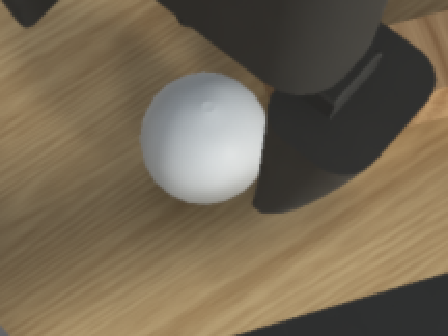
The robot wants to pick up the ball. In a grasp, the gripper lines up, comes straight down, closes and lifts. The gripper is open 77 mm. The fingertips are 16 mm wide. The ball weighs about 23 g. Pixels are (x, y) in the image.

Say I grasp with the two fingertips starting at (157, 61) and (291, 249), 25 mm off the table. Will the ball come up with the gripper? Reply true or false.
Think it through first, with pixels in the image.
Way in: clear.
The fingers overlap it by 16 mm from their tips.
Width at the pads: 39 mm
Once gripped, the pads press on it about 10° from head-on.
Weight: about 23 g
Center of mass: (204, 139), 1 mm horizontally from the middle of where it's gripped
The pads can hold that.
Answer: true
